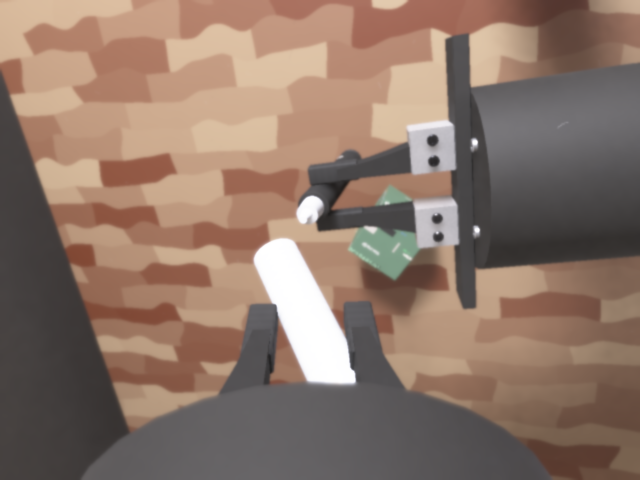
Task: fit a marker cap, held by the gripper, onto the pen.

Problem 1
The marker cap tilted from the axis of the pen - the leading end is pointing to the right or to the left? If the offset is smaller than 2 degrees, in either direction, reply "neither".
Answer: Left
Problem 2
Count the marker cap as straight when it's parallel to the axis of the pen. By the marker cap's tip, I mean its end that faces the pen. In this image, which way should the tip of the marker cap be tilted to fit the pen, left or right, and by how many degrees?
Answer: Right, 37 degrees
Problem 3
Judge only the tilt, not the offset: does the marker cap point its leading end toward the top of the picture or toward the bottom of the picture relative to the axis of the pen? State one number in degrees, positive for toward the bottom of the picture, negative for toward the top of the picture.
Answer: -27
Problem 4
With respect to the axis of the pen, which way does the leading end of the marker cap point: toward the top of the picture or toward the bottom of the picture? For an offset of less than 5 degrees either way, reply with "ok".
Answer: Up
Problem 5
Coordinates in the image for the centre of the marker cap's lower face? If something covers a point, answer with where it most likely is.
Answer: [275, 254]
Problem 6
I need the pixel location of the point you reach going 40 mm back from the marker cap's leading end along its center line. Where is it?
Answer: [331, 369]
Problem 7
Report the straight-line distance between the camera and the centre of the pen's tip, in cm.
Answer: 16.4 cm
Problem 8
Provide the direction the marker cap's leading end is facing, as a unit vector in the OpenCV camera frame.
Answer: [-0.42, -0.72, 0.55]
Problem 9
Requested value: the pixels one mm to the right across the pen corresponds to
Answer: 2.6
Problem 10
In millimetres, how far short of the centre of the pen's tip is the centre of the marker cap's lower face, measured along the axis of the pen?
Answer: 32.2 mm
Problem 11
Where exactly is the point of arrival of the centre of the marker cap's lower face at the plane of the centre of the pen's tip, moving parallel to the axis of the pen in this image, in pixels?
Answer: [303, 219]
